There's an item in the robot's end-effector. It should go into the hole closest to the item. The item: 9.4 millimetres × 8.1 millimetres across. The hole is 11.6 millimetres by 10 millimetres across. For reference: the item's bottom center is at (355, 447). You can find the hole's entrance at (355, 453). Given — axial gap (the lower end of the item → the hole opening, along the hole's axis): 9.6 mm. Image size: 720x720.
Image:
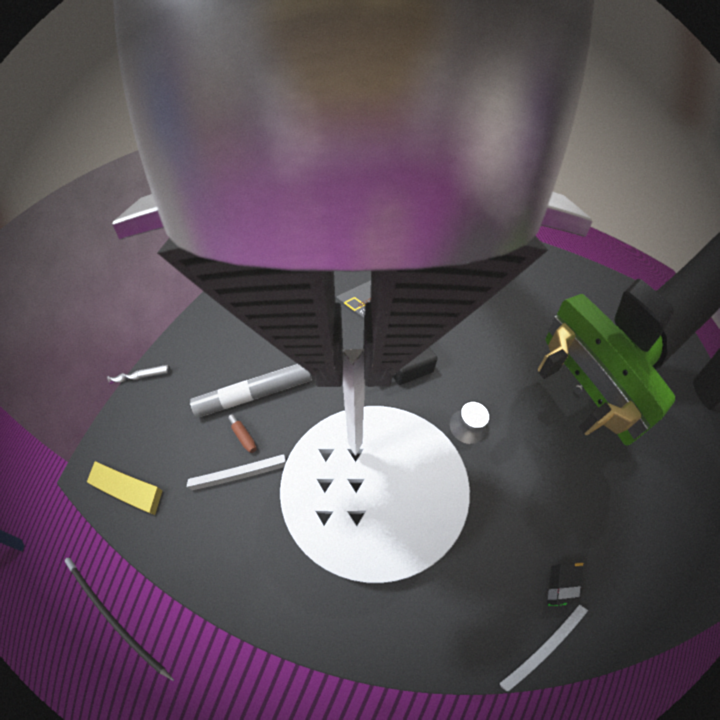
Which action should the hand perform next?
It's lined up and straight, so slide it straight in.
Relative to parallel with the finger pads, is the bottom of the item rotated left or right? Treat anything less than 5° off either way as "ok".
ok
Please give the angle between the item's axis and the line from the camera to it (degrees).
24°
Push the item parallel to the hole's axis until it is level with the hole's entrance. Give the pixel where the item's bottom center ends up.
(355, 453)
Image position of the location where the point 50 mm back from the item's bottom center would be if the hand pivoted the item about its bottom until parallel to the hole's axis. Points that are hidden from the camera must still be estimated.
(355, 402)
